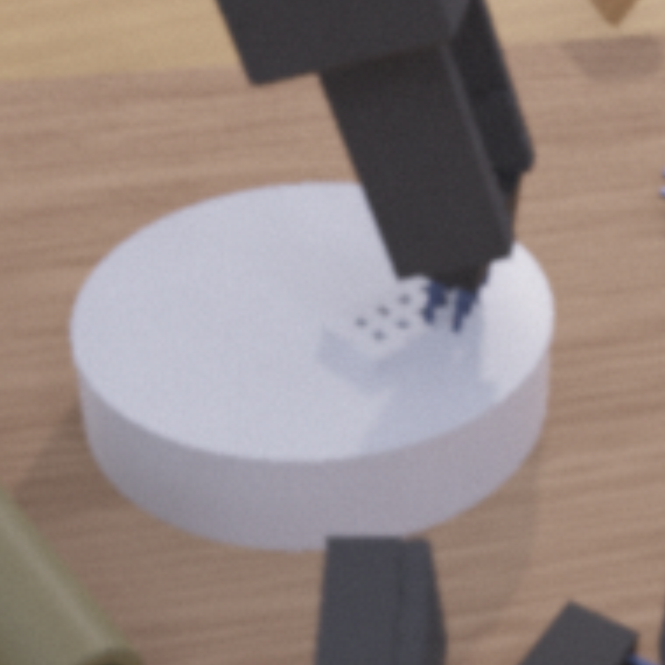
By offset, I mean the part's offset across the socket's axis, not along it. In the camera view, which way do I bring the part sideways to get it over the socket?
To the left
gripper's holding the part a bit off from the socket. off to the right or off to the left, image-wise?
to the right
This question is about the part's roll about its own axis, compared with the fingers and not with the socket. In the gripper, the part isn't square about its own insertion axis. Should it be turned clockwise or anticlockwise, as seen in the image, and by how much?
anticlockwise, 10°
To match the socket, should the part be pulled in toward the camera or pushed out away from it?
Pulled in
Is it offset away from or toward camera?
Away
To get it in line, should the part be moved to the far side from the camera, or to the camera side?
To the camera side, 2 mm.
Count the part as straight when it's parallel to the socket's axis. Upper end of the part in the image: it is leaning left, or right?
right
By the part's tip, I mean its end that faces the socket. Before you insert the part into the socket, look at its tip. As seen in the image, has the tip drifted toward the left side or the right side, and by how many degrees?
The left side, 6 degrees
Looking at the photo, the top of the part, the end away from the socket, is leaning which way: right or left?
right
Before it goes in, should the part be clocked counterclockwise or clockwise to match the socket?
clockwise
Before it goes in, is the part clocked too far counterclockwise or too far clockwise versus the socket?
counterclockwise
